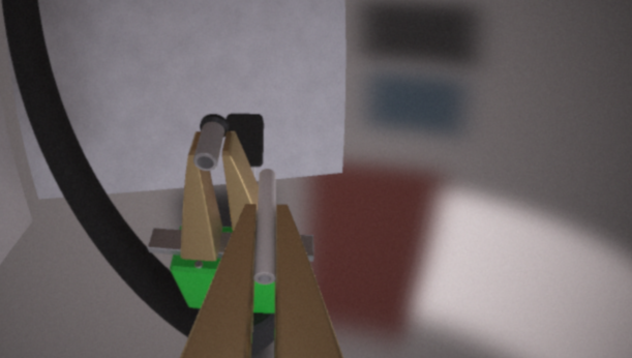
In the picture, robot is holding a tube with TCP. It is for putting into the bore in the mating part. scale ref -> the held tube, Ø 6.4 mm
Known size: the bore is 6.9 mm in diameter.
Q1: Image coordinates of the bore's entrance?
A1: [205, 162]
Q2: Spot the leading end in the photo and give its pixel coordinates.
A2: [267, 175]
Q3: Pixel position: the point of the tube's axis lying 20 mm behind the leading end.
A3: [266, 212]
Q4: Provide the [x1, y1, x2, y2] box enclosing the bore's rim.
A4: [196, 156, 213, 168]
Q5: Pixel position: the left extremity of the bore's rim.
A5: [196, 161]
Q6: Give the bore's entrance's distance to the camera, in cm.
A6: 13.6 cm
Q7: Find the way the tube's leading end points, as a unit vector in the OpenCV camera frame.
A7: [0.04, -0.61, 0.79]
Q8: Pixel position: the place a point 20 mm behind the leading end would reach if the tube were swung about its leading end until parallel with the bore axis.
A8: [264, 216]
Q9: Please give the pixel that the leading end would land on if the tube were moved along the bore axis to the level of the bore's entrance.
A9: [267, 171]
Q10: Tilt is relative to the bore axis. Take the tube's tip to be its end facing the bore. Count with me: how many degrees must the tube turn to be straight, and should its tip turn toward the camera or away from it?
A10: 7 degrees, toward the camera.
